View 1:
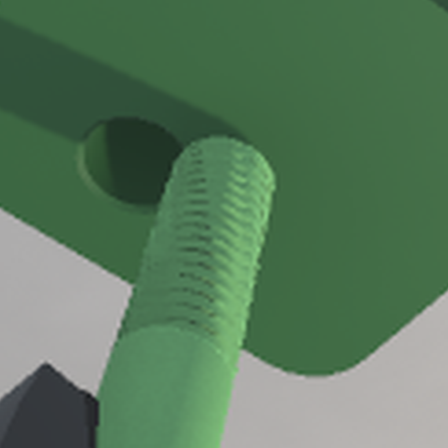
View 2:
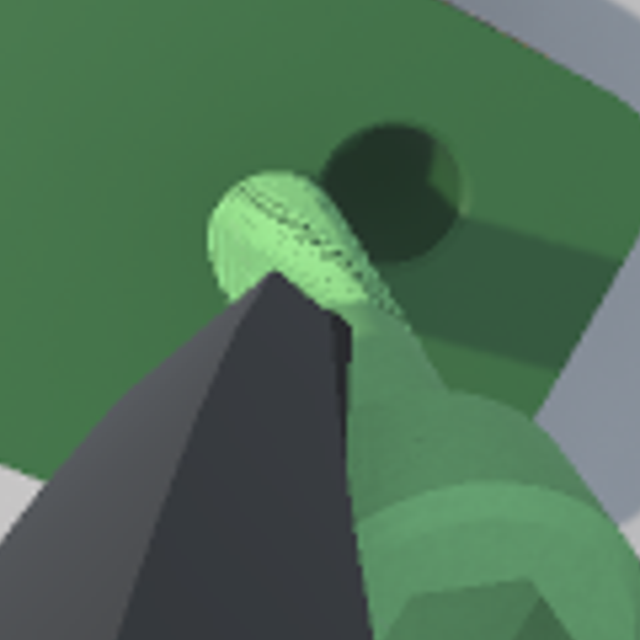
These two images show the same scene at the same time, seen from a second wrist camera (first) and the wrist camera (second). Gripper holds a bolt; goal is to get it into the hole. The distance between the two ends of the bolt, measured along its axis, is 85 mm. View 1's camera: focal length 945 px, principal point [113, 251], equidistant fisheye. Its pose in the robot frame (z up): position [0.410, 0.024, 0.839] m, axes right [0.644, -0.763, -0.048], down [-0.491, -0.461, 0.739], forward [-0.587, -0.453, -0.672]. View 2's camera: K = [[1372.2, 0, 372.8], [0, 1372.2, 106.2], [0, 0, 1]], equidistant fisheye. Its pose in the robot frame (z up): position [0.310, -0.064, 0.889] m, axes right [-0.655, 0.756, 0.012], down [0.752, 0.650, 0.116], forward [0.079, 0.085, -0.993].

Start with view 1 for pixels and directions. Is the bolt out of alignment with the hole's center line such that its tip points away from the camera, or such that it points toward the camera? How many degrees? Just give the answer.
Away, 1°
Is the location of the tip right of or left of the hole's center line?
Right
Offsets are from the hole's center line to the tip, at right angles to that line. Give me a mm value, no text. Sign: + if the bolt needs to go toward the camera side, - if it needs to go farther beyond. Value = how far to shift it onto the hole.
-6.1
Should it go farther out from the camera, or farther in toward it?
Farther out from the camera, 6.1 mm.
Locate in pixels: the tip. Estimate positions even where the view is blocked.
[223, 176]
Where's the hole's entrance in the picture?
[133, 166]
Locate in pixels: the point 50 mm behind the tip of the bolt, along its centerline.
[156, 424]
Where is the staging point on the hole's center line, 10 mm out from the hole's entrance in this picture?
[118, 203]
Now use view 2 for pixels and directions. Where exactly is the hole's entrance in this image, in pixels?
[394, 198]
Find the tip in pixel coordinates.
[274, 234]
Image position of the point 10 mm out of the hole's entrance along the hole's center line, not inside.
[415, 223]
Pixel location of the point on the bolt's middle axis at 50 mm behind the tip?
[358, 423]
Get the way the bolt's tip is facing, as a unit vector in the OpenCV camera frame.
[-0.20, -0.23, 0.95]
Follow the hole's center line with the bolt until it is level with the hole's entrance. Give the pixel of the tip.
[271, 227]
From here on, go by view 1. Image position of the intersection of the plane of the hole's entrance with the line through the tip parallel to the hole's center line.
[226, 167]
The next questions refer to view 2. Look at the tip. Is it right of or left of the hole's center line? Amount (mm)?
Left, 14.9 mm
